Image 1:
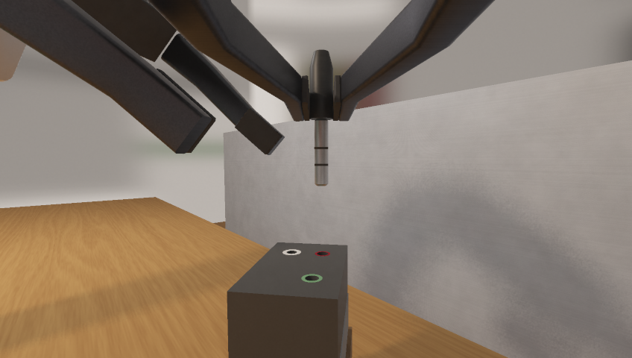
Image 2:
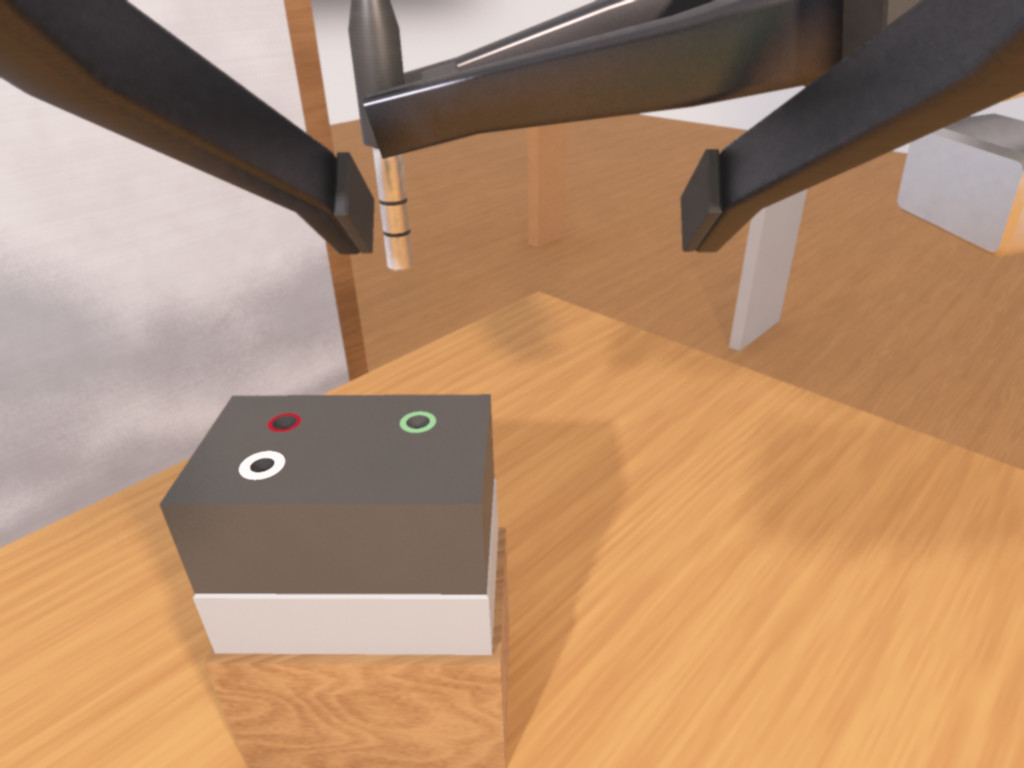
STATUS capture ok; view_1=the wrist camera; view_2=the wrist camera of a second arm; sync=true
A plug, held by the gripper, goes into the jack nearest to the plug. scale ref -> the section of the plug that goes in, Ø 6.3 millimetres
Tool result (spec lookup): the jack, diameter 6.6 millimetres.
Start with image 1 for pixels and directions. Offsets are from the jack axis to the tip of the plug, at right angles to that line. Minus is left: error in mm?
4.5 mm
